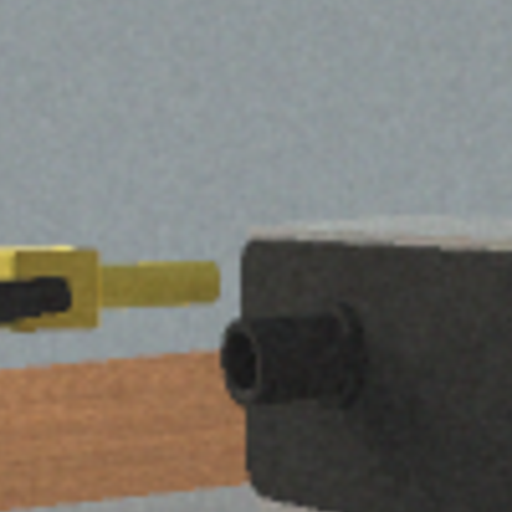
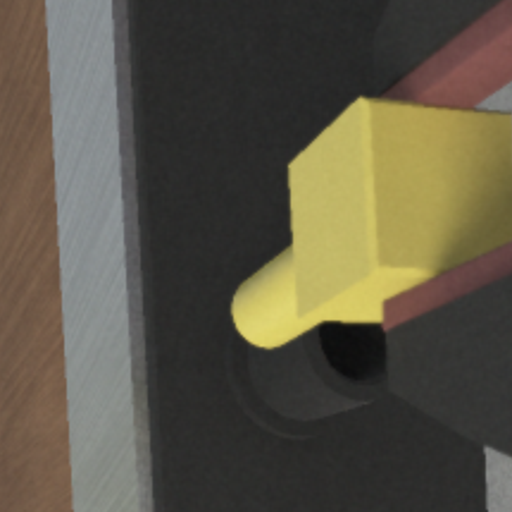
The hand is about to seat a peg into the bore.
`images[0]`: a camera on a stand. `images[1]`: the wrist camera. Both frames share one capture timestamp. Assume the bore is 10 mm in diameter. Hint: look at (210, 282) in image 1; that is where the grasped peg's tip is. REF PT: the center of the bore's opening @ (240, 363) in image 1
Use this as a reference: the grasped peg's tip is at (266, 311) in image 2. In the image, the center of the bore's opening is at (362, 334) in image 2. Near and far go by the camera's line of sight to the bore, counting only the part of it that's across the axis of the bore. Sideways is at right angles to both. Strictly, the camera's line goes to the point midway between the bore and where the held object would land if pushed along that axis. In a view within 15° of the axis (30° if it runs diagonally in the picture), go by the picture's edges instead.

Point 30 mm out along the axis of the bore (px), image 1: (75, 377)

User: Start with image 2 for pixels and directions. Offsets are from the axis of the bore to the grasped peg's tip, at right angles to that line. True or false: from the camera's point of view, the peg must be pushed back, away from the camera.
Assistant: True

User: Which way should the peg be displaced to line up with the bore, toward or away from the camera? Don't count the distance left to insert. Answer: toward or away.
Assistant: away
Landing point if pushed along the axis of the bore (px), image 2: (247, 322)
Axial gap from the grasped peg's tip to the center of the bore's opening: 5.4 mm
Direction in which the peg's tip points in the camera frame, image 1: [0.92, -0.07, 0.39]
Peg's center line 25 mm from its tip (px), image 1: (73, 287)
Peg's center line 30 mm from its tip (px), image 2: (395, 223)

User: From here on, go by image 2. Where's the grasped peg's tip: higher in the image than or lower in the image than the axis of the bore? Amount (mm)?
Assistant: Higher, 6.6 mm

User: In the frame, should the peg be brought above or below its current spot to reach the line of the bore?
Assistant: Below
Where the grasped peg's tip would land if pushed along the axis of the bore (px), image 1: (240, 280)

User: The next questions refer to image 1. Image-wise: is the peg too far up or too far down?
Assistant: Too far up

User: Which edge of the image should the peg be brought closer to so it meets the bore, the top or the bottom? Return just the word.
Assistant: bottom
